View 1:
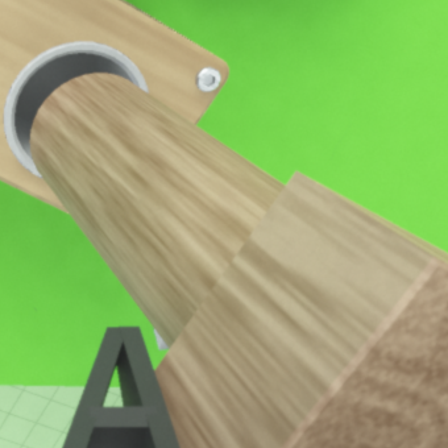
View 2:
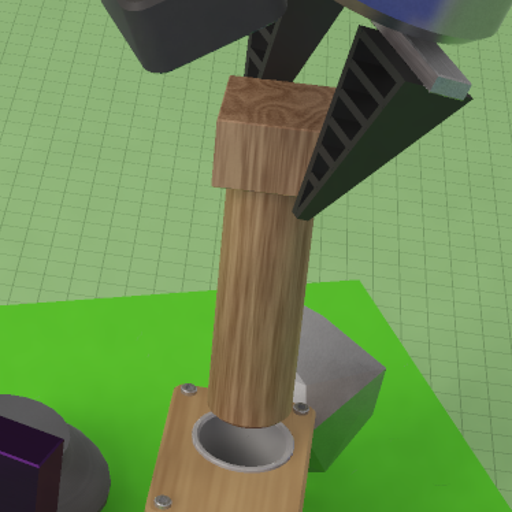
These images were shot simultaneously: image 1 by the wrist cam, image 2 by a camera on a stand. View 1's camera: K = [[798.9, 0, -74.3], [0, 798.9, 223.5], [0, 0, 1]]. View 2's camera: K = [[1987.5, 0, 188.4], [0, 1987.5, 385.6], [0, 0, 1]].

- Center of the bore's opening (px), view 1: (77, 116)
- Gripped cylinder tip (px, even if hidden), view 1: (89, 134)
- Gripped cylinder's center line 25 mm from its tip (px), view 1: (128, 171)
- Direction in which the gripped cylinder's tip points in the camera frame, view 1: [-0.13, -0.40, 0.91]
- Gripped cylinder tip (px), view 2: (248, 408)
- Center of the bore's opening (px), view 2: (243, 437)
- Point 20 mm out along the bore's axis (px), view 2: (251, 390)
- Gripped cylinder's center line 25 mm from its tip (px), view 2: (255, 345)
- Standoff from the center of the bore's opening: 0.0123 m
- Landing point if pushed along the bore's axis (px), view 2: (244, 437)
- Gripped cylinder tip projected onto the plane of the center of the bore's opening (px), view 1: (78, 117)
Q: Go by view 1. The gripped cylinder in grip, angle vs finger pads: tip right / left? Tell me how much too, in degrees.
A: 7 deg left
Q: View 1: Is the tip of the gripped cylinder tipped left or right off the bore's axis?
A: Left
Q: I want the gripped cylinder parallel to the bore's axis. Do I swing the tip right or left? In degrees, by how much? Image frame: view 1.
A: 5 deg right
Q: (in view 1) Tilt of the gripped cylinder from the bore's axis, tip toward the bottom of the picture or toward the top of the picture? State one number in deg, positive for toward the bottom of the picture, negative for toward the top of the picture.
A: 1
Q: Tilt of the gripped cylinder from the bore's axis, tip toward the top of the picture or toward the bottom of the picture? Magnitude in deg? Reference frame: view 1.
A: 1 deg down
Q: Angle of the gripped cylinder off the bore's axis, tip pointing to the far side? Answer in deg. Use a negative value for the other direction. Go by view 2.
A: -3
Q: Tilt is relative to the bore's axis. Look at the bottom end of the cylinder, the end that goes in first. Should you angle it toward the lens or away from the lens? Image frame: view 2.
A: away
